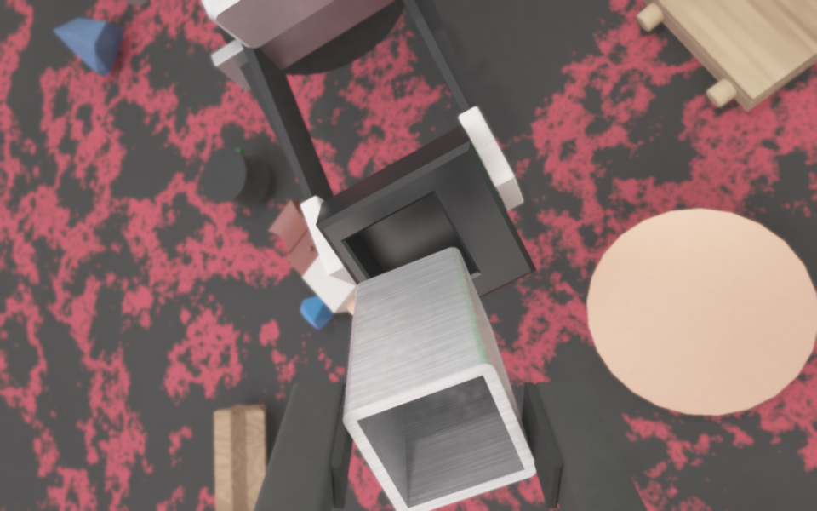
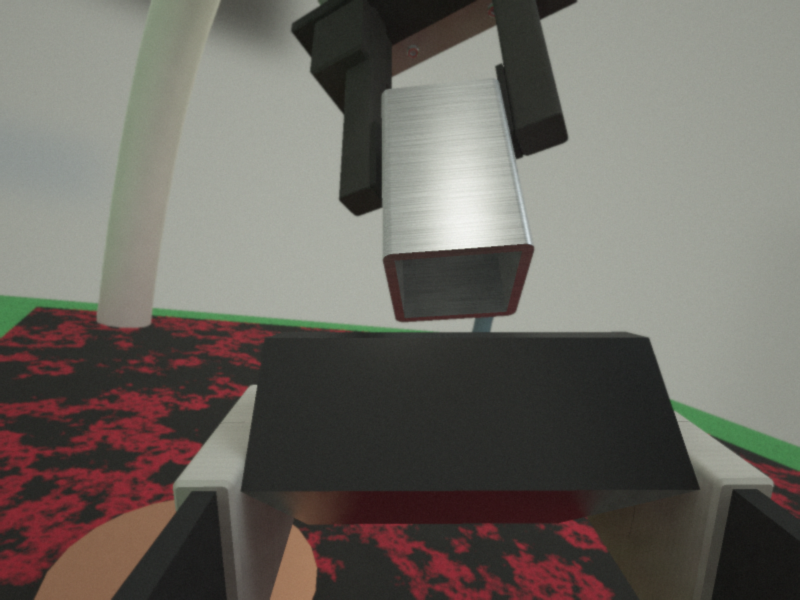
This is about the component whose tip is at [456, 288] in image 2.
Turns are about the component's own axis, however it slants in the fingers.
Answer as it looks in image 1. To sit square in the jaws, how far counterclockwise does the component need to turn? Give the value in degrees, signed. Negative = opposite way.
-22.6
